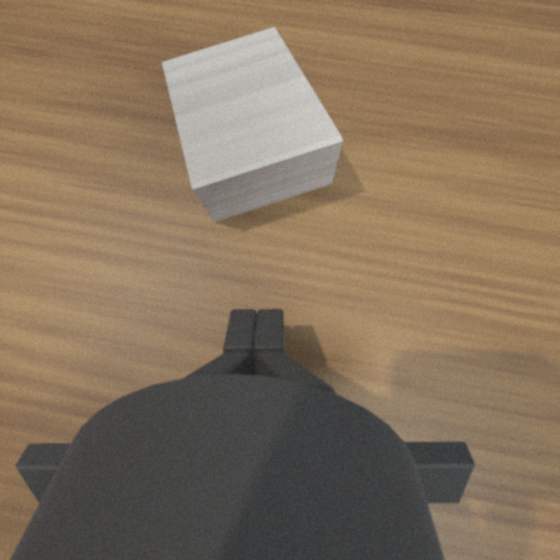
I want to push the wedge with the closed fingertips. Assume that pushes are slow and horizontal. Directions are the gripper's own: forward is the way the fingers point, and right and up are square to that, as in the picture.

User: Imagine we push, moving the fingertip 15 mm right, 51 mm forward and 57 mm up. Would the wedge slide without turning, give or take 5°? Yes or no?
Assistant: No

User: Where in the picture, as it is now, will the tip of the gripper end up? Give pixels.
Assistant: [300, 111]

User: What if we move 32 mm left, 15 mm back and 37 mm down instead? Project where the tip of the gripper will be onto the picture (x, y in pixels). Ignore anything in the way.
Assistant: [167, 444]

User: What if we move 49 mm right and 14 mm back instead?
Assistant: [426, 359]

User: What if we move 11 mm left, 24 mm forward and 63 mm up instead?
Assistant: [212, 106]

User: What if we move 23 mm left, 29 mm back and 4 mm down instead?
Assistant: [164, 413]
